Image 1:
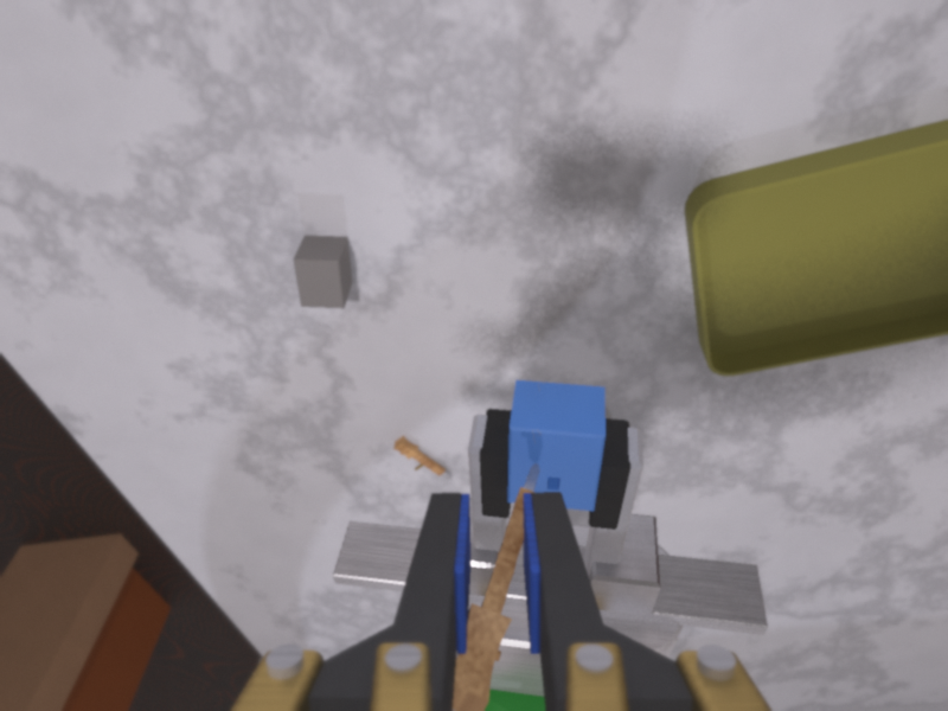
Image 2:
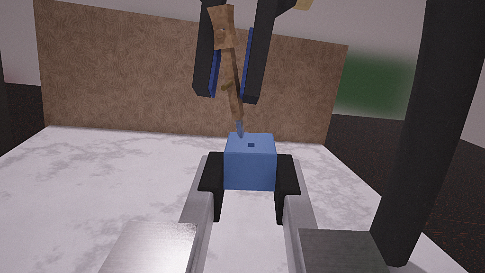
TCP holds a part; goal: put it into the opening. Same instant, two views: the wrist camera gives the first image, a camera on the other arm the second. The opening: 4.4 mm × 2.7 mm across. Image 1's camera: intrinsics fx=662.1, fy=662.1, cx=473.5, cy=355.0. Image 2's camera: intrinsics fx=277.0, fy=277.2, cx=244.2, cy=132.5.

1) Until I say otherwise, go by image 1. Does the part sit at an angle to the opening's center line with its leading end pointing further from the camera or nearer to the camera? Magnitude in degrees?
Nearer, 3°

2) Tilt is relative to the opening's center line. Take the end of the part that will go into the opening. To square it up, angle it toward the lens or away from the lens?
Away from the lens

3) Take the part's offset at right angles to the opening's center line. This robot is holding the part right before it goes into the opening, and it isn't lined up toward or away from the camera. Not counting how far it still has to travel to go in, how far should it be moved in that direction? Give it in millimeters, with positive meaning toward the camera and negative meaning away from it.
-6 mm

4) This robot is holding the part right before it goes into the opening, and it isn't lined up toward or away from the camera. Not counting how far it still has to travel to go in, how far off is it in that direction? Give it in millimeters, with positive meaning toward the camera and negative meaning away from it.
+6 mm

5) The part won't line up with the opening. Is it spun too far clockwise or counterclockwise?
It's spun 12° too far clockwise.

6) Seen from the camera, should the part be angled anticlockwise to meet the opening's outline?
Yes

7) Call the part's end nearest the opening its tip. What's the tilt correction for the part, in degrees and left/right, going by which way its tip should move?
10° left

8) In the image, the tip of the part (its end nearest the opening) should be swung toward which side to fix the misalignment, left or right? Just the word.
left
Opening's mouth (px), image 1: [553, 484]
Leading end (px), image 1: [536, 465]
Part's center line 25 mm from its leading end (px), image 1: [505, 562]
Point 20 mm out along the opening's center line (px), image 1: [548, 559]
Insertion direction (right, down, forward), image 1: [0.14, -0.62, 0.77]
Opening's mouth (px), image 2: [251, 145]
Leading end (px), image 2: [241, 137]
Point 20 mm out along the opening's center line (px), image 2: [252, 96]
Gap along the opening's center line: 1 mm
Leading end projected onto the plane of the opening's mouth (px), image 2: [241, 139]
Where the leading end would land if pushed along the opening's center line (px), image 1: [536, 463]

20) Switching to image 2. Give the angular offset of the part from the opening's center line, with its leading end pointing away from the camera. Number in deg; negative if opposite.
3

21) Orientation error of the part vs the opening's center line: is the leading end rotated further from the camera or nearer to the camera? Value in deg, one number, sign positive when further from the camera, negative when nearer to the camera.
3
